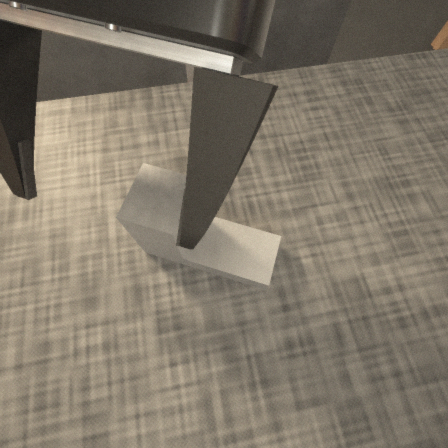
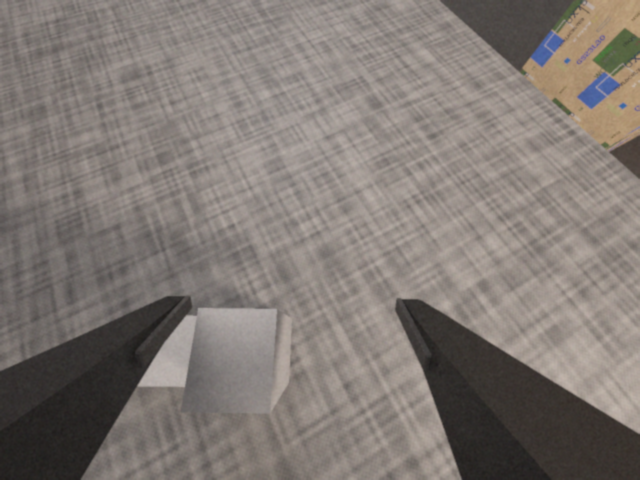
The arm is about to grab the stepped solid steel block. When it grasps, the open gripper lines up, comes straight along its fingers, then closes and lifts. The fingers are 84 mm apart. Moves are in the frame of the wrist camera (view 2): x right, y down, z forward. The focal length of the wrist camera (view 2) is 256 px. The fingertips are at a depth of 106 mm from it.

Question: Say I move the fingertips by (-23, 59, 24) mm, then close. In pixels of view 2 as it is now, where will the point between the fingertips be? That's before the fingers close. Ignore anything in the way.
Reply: (253, 407)

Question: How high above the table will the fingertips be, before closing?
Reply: 18 mm

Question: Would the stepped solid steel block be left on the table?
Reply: Yes

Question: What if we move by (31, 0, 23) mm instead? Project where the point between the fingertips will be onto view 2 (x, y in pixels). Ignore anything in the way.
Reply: (359, 291)

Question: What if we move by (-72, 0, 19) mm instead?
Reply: (149, 292)
